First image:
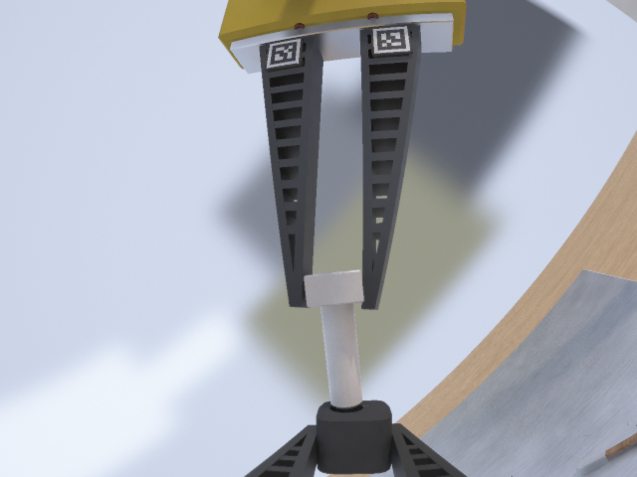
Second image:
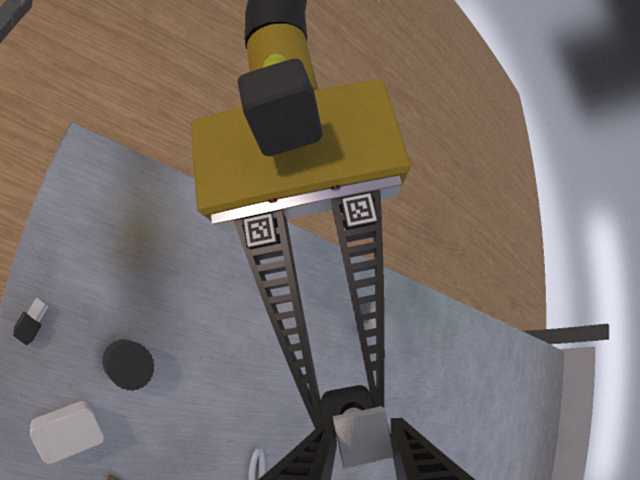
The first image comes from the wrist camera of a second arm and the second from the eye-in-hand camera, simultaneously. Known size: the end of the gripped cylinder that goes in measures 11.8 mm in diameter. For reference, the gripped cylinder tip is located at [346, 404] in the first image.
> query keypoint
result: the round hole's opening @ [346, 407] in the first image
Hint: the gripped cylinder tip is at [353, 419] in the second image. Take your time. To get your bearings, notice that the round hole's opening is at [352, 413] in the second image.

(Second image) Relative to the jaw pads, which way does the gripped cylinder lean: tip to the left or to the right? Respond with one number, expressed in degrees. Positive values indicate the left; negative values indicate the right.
6
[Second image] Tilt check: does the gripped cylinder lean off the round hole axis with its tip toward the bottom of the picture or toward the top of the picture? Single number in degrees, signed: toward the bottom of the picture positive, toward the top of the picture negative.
6
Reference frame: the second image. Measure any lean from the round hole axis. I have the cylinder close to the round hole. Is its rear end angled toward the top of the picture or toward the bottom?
Top
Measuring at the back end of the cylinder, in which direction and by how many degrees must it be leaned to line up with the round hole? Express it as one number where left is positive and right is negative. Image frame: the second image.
+4°
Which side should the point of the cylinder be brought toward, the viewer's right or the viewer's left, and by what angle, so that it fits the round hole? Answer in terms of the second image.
The viewer's right, 4°
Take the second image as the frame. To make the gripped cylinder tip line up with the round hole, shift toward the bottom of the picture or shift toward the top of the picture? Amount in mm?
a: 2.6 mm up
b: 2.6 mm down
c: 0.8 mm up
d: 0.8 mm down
a
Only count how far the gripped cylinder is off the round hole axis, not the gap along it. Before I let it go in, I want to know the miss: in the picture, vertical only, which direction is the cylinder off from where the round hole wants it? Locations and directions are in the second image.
Down
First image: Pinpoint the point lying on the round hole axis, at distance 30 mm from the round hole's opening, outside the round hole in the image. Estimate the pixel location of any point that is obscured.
[345, 327]
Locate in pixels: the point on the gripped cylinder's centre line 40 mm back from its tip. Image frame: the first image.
[336, 298]
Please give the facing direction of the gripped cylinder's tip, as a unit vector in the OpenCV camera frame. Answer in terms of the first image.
[0.10, 0.99, -0.09]
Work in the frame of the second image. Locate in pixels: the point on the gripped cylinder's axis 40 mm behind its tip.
[361, 434]
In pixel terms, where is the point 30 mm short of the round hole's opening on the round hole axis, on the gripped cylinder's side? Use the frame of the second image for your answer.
[353, 430]
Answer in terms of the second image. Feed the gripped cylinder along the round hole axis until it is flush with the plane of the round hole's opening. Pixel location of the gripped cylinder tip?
[353, 418]
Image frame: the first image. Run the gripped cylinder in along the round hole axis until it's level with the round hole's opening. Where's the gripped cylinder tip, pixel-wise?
[347, 405]
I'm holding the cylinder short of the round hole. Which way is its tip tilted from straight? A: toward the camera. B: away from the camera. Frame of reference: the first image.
B
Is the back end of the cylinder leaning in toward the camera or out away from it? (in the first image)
toward
